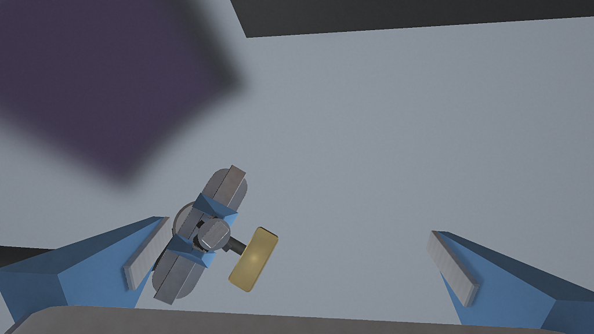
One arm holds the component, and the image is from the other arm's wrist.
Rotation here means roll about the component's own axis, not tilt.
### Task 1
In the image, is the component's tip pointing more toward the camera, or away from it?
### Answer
toward

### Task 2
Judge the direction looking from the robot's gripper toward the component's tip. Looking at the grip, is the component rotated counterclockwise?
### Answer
yes
